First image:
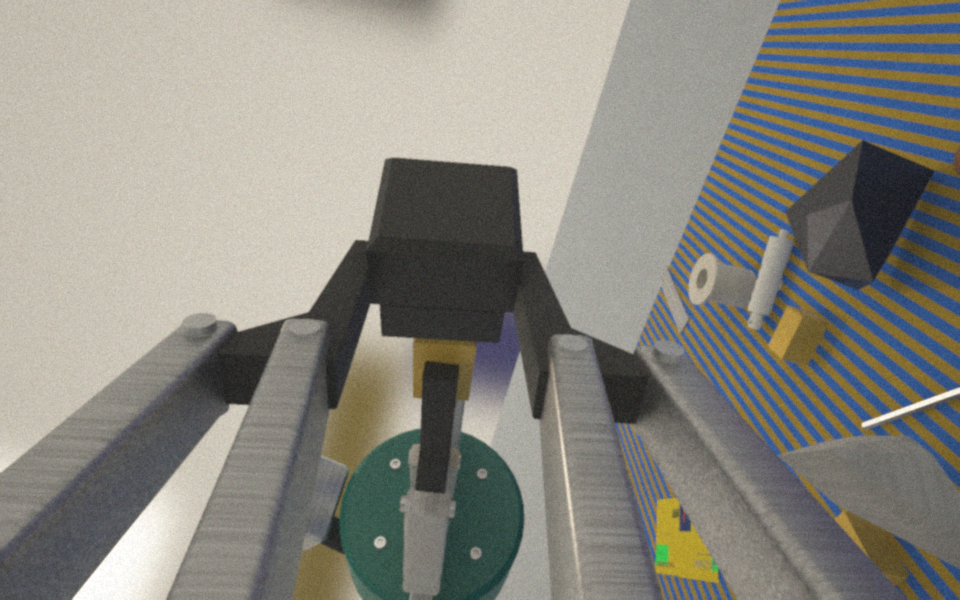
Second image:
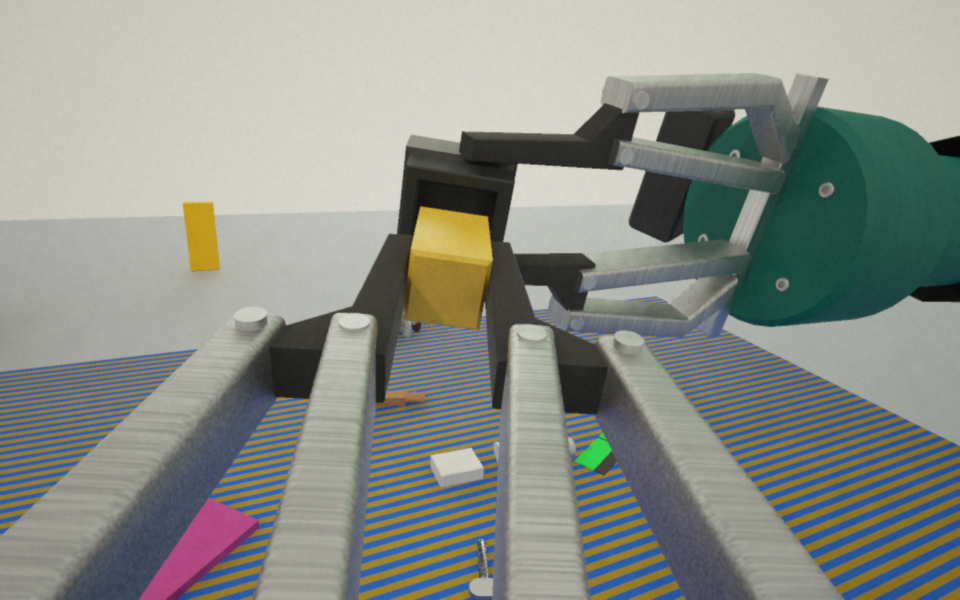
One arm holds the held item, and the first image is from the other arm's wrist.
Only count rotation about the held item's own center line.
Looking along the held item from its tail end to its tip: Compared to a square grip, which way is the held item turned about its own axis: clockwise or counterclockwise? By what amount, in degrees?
clockwise, 4°

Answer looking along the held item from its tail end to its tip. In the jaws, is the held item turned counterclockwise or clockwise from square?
clockwise

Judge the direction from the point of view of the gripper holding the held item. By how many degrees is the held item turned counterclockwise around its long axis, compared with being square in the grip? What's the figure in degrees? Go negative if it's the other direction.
-4
